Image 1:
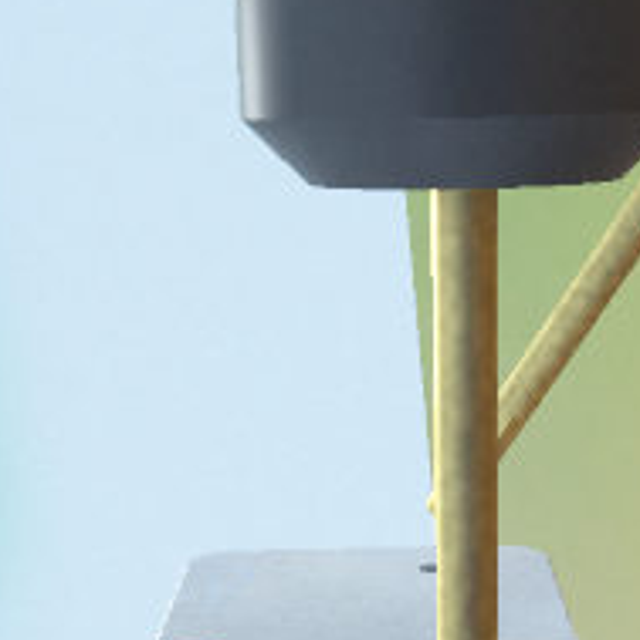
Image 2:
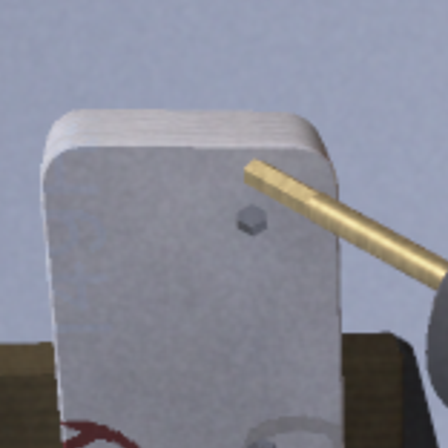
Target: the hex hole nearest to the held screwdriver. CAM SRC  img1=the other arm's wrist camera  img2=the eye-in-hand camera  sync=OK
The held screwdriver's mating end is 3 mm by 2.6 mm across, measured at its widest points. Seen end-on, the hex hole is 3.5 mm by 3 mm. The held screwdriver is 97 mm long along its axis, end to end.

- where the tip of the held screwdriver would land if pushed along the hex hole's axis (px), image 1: (440, 551)
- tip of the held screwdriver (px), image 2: (253, 171)
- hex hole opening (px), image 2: (252, 220)
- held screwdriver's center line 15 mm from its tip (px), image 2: (351, 225)
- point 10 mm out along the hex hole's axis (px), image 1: (438, 437)
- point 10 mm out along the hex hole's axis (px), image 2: (258, 247)
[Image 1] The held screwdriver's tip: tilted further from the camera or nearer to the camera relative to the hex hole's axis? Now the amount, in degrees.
further, 9 degrees
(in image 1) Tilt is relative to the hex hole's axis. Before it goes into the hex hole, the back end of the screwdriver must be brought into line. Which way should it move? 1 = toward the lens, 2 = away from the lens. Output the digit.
2
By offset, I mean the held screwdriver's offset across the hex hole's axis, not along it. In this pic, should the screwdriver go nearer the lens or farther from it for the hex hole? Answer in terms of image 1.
Nearer
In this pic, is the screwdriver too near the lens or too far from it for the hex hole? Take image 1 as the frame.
Too far
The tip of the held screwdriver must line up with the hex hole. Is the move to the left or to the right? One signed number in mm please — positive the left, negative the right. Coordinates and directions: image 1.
0.0
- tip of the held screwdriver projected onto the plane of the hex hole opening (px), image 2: (252, 165)
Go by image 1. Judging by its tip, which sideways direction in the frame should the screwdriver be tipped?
Right
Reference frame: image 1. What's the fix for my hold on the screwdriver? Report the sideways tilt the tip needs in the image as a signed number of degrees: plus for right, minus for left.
33°
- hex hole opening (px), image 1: (439, 568)
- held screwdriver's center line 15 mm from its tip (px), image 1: (547, 356)
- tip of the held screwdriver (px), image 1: (439, 515)
